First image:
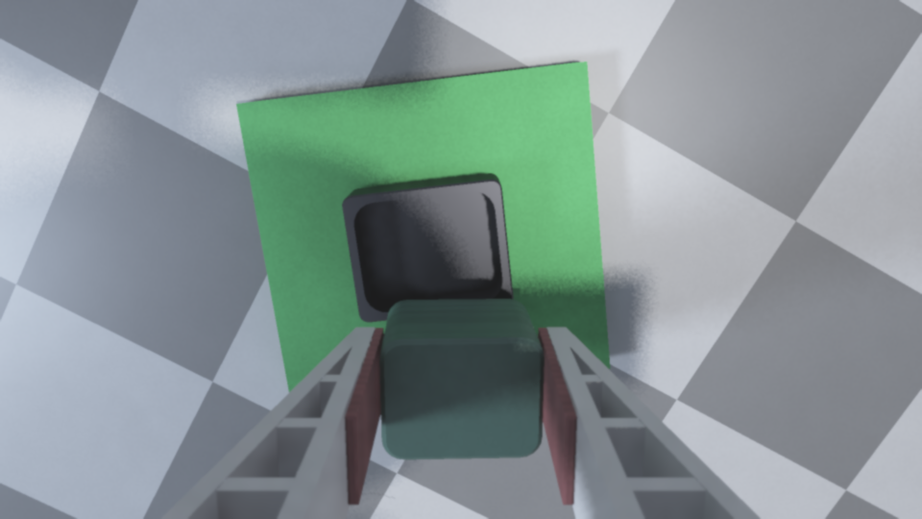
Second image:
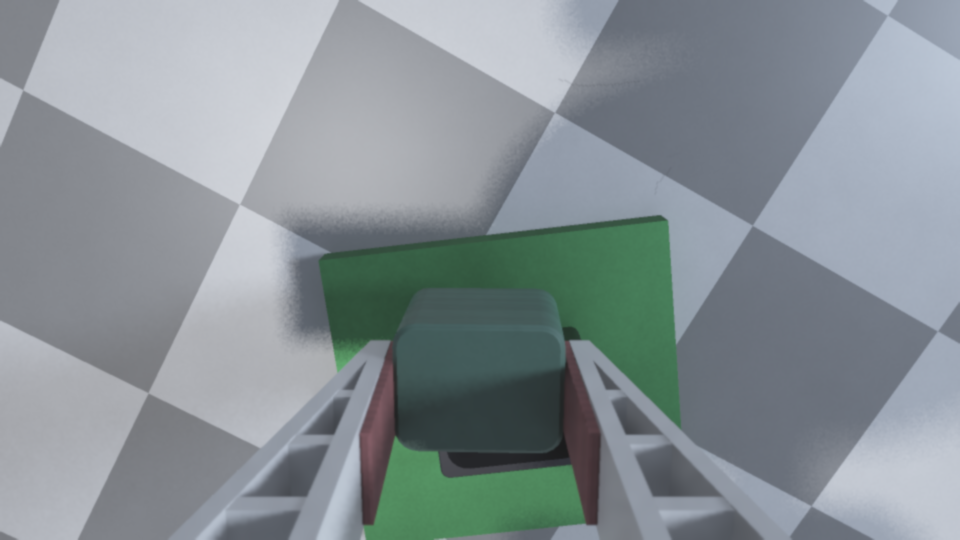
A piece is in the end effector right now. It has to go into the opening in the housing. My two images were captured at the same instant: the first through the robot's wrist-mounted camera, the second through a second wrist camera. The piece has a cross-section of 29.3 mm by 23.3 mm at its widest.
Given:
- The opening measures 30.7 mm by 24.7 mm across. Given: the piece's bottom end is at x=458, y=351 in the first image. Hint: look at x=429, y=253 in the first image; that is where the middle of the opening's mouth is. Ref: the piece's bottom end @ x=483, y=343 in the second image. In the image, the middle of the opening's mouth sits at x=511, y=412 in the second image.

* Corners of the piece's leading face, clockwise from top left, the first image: x=391, y=302, x=523, y=301, x=522, y=397, x=393, y=399
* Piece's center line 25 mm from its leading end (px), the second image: x=478, y=390
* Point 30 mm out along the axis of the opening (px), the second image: x=518, y=480
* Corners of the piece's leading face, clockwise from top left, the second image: x=413, y=290, x=552, y=292, x=550, y=394, x=416, y=392
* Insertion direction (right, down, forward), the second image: [0.00, -0.23, 0.97]
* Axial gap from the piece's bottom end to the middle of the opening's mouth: 0.93 cm
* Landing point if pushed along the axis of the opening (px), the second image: x=482, y=328
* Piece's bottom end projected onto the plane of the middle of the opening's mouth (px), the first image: x=458, y=336

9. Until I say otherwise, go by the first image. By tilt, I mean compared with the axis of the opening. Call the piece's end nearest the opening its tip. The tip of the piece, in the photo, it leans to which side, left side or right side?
left

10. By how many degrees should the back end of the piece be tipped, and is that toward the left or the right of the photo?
2°, toward the left.

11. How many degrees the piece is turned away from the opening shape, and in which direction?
7° clockwise

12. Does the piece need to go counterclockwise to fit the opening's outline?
Yes

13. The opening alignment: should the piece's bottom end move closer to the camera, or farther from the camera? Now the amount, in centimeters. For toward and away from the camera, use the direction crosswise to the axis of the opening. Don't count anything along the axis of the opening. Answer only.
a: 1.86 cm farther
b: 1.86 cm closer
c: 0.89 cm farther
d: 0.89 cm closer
b

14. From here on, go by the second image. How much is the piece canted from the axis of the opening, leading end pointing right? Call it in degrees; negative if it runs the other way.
2
